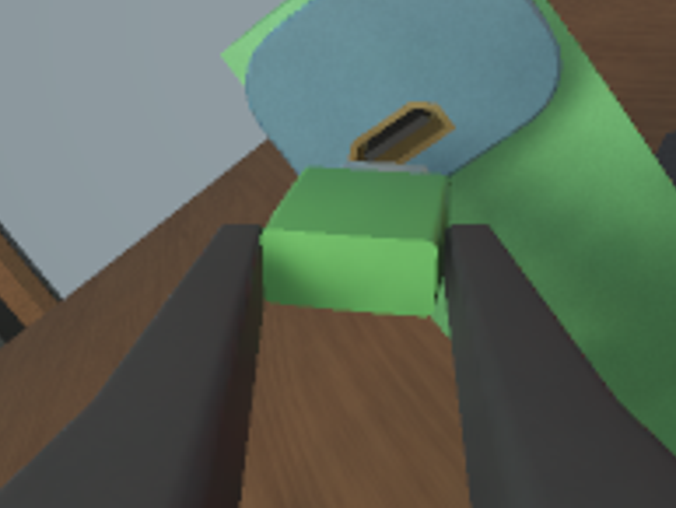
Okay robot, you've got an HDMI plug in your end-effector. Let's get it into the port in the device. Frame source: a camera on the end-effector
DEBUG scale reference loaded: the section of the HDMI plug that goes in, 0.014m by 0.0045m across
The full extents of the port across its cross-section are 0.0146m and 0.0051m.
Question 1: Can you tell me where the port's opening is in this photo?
x=395, y=140
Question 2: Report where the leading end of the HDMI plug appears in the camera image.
x=385, y=178
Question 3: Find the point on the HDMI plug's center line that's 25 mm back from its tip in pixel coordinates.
x=354, y=255
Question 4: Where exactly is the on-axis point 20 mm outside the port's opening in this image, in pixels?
x=385, y=193
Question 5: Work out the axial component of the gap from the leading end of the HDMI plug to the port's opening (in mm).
13.3 mm
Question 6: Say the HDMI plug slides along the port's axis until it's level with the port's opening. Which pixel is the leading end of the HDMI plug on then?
x=392, y=145
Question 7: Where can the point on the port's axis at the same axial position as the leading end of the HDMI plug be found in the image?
x=389, y=173
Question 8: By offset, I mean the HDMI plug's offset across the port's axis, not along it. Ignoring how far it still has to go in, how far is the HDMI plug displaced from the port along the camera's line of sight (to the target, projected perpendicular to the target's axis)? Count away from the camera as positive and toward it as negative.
+0.8 mm
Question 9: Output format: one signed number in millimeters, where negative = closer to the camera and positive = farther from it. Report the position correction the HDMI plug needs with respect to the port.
-0.8
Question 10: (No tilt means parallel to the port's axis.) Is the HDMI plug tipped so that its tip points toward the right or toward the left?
Its tip points toward the right.
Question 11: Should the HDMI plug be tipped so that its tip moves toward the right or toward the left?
Its tip should move toward the left.
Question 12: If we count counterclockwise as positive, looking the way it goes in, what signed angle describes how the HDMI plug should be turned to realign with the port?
38°
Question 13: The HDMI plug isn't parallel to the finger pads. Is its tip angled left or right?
right
